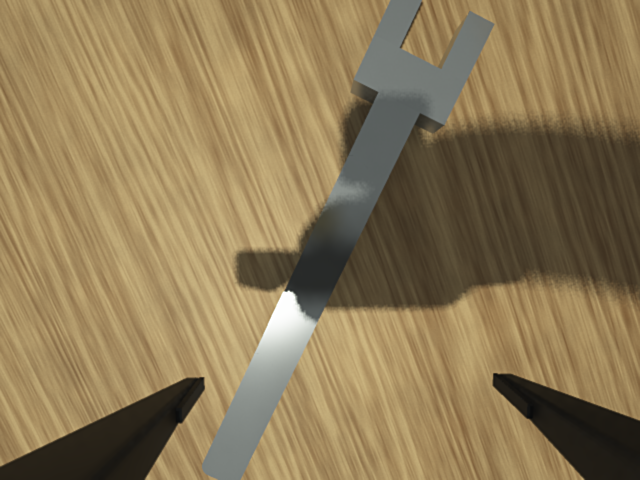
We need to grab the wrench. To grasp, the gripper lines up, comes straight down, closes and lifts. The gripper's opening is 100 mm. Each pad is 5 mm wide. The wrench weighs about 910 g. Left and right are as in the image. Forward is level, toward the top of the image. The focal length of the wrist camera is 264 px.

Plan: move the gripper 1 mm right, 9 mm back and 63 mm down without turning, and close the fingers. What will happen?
It swings in the fingers, since they grip too far from its center of mass.
